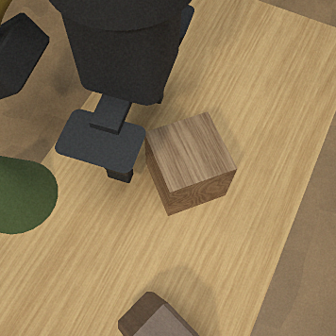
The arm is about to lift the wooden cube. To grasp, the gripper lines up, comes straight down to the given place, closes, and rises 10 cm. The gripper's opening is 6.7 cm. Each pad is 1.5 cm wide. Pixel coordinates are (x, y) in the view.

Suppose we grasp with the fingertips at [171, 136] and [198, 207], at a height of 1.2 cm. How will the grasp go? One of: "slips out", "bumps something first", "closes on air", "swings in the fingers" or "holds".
holds
